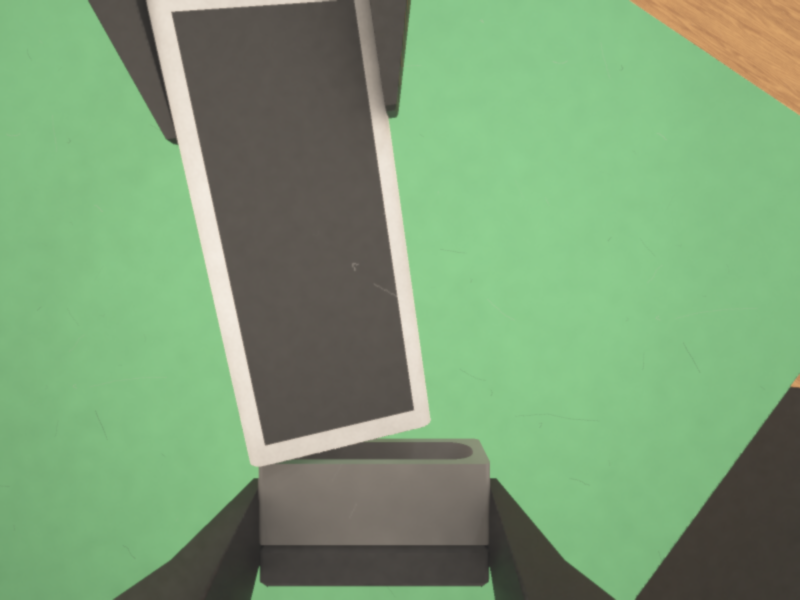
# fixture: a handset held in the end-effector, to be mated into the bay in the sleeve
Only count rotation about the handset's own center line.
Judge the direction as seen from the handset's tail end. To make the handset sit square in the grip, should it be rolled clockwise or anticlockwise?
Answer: Clockwise

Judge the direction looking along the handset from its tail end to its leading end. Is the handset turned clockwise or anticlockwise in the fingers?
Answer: Anticlockwise

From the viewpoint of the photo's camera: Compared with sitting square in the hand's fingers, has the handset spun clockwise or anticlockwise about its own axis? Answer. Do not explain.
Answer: Anticlockwise
